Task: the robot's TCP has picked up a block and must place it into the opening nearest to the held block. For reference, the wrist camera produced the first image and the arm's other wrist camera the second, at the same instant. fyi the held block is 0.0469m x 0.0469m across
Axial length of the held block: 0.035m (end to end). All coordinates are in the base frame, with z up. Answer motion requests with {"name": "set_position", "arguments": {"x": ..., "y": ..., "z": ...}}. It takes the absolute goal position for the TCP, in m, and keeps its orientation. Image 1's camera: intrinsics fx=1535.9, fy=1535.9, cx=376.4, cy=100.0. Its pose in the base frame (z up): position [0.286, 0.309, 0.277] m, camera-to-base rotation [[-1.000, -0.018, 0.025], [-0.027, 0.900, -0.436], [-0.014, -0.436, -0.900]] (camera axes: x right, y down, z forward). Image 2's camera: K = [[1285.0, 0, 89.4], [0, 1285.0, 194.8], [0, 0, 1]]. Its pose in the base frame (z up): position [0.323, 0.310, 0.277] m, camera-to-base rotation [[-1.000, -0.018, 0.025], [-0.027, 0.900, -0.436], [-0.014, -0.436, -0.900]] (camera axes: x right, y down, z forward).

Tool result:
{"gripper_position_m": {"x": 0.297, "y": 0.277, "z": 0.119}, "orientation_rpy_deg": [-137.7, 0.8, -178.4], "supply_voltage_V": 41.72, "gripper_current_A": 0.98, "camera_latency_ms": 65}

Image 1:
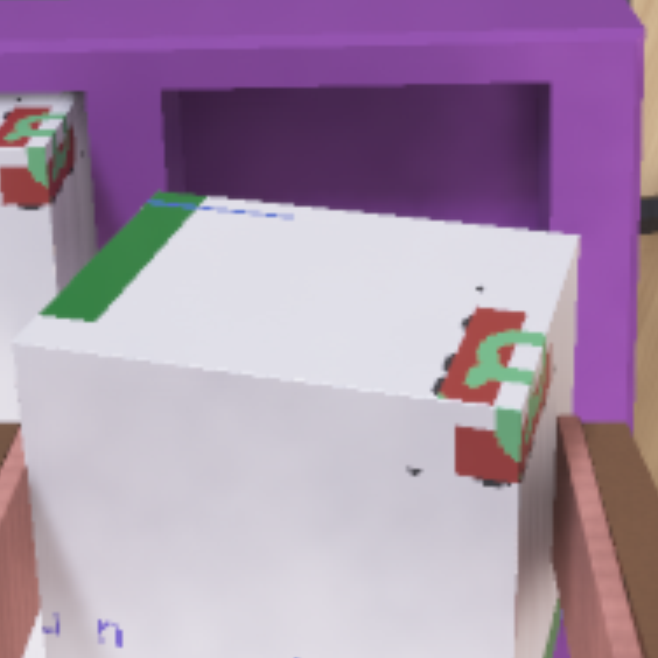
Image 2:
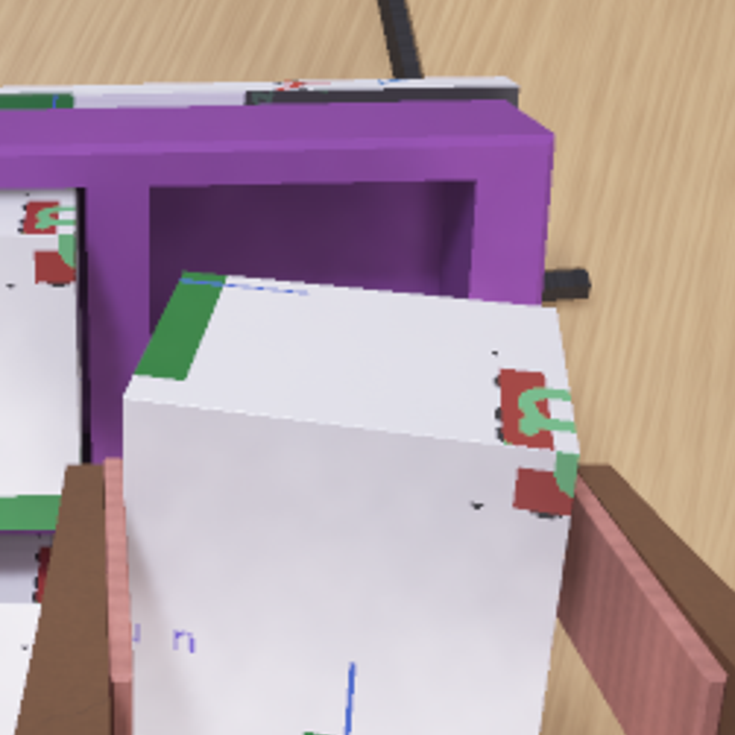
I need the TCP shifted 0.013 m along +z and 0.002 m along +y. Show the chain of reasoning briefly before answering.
Now at {"x": 0.297, "y": 0.277, "z": 0.119}
Move by {"x": 0.000, "y": 0.002, "z": 0.013}
x: 0.297 + 0.000 = 0.297
y: 0.277 + 0.002 = 0.279
z: 0.119 + 0.013 = 0.132
Answer: {"name": "set_position", "arguments": {"x": 0.297, "y": 0.279, "z": 0.132}}

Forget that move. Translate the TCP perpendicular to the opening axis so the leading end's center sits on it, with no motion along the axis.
{"name": "set_position", "arguments": {"x": 0.298, "y": 0.275, "z": 0.121}}
